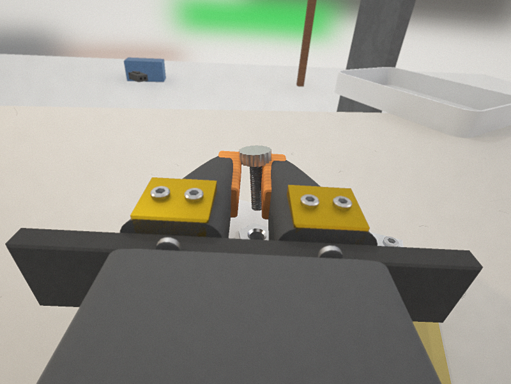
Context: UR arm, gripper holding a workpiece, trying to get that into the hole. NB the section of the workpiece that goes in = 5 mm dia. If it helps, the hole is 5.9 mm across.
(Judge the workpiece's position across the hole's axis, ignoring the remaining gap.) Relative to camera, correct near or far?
Near

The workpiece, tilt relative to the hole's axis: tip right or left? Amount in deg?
Right, 6°

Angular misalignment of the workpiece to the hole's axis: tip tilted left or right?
Right

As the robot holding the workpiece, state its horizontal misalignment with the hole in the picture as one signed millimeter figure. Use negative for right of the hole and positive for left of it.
+0.7 mm

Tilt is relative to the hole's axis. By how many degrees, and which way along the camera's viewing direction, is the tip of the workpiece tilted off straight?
8° toward the camera

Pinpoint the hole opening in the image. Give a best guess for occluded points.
[257, 234]

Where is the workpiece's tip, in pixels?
[257, 208]

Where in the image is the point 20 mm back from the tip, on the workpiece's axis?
[255, 160]

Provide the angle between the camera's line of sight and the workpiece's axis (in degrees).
61°

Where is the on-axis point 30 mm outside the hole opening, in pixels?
[262, 167]

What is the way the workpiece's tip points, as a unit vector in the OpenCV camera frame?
[0.04, 0.90, 0.43]

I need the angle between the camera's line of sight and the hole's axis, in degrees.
48°

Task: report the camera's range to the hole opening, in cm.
11.7 cm

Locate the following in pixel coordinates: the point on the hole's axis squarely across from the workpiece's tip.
[258, 219]

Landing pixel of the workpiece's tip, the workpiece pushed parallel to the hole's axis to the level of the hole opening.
[256, 223]
